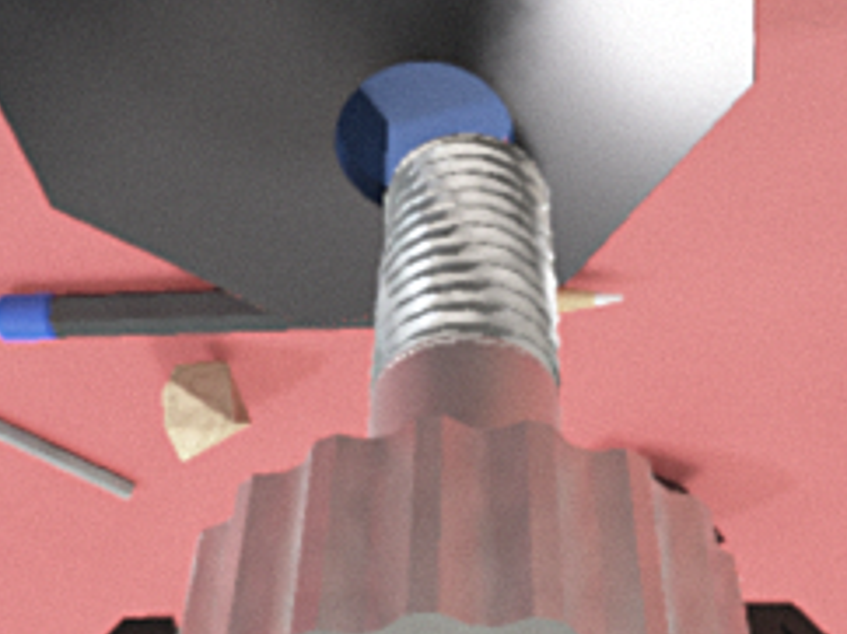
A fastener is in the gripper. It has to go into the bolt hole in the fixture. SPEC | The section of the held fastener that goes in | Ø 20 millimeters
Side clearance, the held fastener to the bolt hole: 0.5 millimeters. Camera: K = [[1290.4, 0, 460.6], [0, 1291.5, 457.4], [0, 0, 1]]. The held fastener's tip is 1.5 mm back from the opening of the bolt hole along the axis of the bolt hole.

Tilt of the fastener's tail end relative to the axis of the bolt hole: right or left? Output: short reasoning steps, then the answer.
Tip at x=467, y=199
50 mm back along its center line: x=464, y=512
If it were straight, that would be at x=479, y=513
The difference has a component of 15.6 px left
At about 10.62 px/mm, that's 15.6 / 10.62 = 1.5 mm
Its tail end leans asin(1.5 / 50) = 2° that way, so its tip points right
Final answer: left
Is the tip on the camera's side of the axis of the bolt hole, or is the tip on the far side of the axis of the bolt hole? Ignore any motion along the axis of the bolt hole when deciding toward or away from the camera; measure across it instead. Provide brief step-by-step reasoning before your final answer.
Tip at x=467, y=199, bolt hole at x=424, y=143
Gap along the axis ≈ 1.5 mm
Pushed straight in, it lands at x=467, y=192
Its miss has a component of 49.1 px away from the camera
Scale that way ≈ 7.1 px/mm
Offset = 49.1 / 7.1 = 6.9 mm
Final answer: far side
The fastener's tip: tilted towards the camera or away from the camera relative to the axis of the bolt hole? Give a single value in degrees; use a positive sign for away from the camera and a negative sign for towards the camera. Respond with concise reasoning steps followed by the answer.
If it were straight, the fastener would be seen about 35° from end-on
It's seen about 35° from end-on
Its tail end leans 35 - 35 = 0°
Final answer: 0
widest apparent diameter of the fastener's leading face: 150 px
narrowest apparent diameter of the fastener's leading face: 124 px
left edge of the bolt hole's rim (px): x=334, y=145
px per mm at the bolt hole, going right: 8.5
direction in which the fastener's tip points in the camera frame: [0.01, -0.73, 0.69]
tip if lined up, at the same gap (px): x=424, y=150
